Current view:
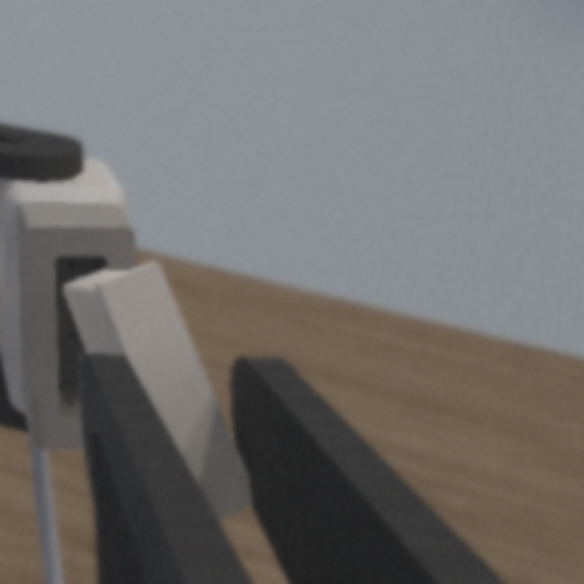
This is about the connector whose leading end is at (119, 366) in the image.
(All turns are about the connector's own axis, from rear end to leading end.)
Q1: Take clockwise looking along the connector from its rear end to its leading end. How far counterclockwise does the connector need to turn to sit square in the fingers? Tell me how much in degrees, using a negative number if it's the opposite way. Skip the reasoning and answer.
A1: -19

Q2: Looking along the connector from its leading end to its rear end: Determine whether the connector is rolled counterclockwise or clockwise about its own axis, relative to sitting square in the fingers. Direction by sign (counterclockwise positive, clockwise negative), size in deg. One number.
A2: -19

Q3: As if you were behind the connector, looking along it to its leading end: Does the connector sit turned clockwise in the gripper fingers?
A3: no

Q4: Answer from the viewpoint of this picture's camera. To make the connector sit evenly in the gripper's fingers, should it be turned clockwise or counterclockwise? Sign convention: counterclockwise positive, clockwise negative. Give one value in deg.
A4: -19
